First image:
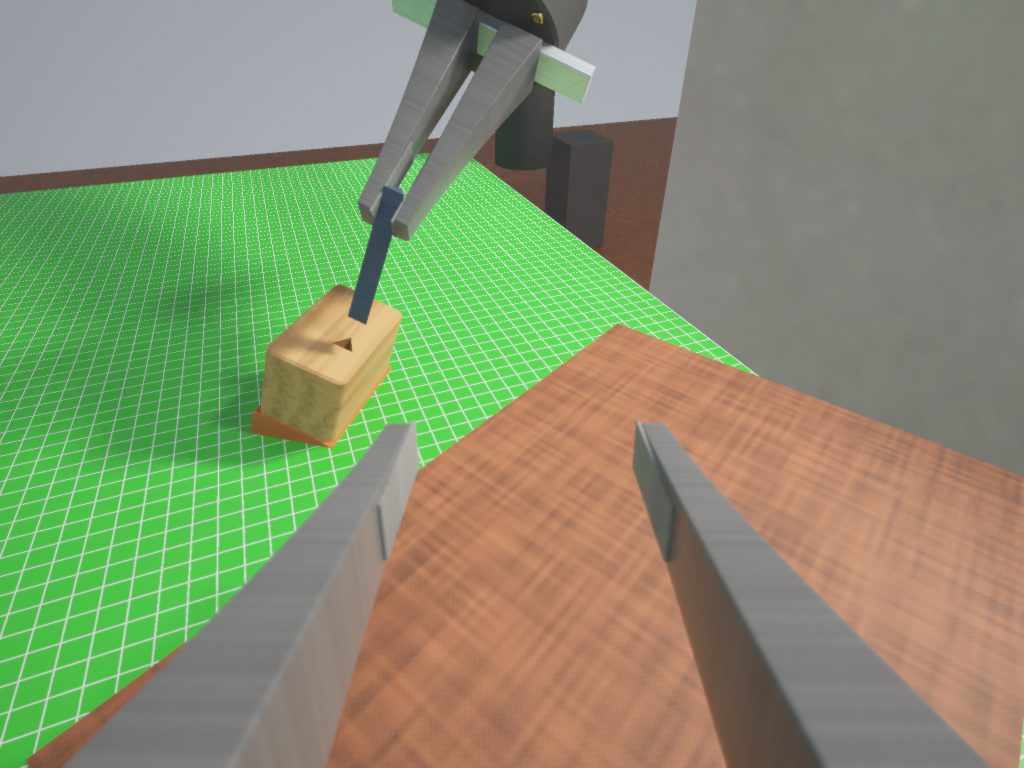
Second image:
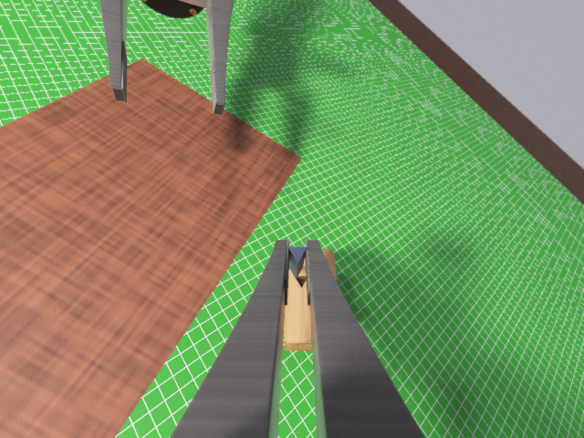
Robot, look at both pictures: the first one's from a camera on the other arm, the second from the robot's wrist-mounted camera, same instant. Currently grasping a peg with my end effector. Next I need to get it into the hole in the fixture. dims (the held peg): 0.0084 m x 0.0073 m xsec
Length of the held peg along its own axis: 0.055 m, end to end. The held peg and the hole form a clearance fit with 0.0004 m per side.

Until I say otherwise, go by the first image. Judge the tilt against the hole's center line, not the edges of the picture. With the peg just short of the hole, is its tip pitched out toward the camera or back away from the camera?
Out toward the camera
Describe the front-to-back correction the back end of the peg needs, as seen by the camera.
Leaning toward the camera
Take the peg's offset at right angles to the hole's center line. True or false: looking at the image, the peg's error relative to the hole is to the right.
True
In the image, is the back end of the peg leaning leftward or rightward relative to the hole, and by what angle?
Rightward, 3°
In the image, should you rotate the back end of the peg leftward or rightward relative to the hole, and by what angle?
Leftward, 3°
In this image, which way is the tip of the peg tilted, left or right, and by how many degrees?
Left, 3 degrees
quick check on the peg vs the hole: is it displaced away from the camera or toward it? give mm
toward the camera, 1 mm
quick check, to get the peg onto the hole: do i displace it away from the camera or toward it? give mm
away from the camera, 1 mm
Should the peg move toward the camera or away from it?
away
